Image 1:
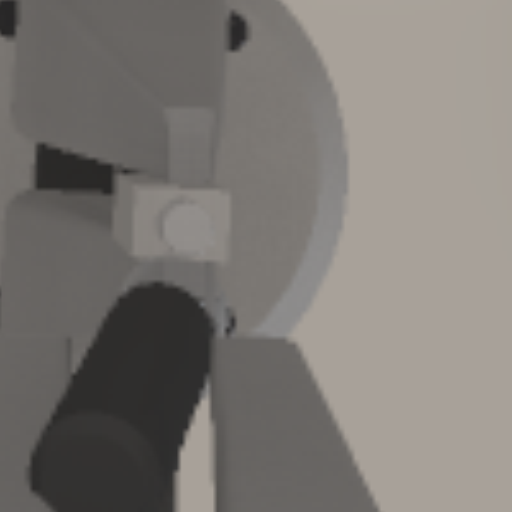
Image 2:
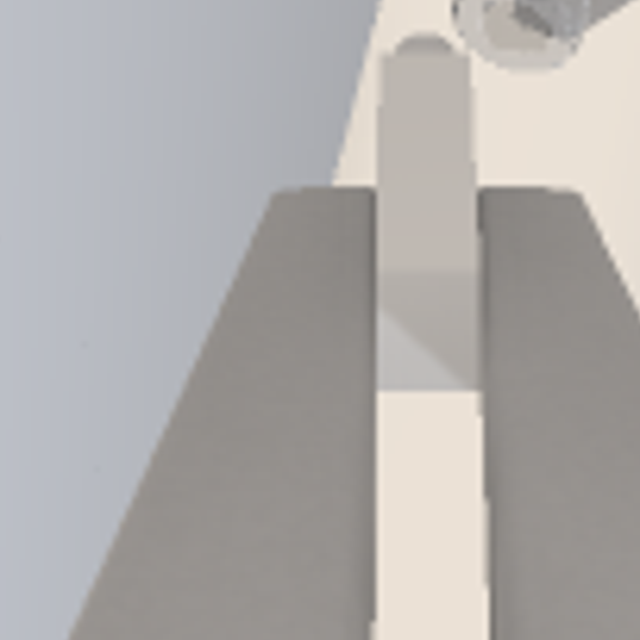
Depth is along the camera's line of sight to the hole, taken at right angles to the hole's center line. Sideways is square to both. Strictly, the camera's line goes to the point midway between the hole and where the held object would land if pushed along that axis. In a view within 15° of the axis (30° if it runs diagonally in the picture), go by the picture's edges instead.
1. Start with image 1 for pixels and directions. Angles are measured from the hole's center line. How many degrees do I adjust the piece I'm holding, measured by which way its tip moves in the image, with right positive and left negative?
-8°
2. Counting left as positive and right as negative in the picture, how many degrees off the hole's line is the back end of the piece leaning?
8°
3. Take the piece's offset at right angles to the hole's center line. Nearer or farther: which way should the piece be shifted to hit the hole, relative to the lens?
Farther
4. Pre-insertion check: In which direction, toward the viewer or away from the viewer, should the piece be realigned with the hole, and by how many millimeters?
Away from the viewer, 4.7 mm
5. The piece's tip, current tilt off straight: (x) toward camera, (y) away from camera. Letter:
x
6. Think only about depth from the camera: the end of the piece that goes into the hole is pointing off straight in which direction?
Toward the camera
